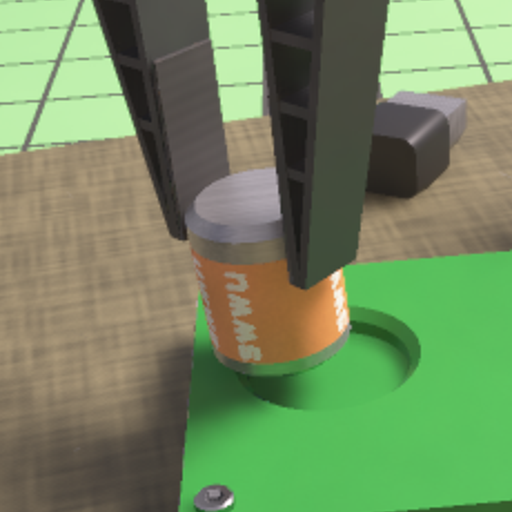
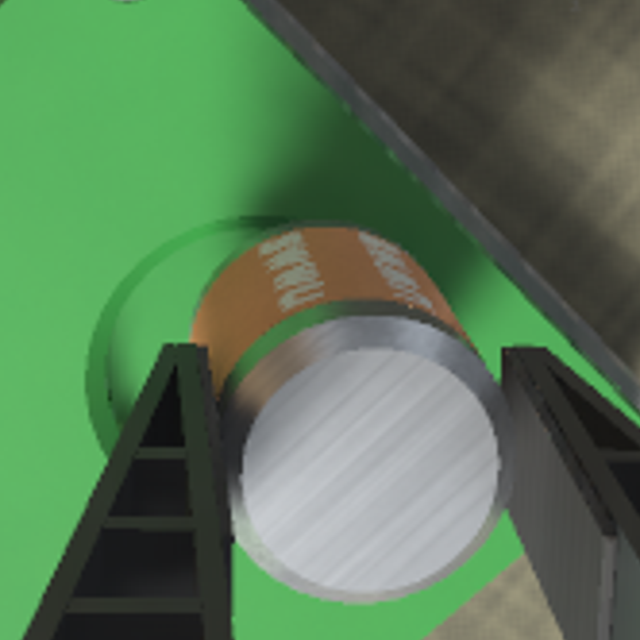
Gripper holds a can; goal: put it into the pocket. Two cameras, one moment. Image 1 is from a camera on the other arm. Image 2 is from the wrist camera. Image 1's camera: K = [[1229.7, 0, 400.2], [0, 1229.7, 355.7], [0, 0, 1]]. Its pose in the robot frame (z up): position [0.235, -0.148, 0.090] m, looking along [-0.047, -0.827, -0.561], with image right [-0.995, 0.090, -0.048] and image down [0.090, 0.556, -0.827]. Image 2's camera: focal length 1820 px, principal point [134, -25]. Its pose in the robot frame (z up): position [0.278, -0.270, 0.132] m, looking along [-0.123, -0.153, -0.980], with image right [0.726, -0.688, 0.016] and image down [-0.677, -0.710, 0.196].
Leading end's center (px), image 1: [283, 344]
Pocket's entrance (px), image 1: [327, 354]
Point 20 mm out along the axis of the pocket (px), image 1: [318, 258]
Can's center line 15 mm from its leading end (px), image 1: [270, 272]
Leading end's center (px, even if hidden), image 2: [314, 337]
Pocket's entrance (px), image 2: [258, 380]
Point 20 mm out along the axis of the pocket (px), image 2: [277, 475]
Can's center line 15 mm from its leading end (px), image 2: [340, 399]
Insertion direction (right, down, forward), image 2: [-0.02, -0.20, 0.98]
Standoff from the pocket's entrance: 3.6 mm
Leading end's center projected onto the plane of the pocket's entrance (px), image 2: [309, 322]
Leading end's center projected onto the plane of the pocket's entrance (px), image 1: [285, 361]
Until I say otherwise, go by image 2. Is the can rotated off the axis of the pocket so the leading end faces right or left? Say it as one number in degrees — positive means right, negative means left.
-3
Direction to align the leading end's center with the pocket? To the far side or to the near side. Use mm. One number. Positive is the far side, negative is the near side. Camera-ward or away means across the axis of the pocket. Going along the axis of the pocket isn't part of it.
4.6
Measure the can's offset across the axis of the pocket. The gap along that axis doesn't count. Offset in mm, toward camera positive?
4.6 mm
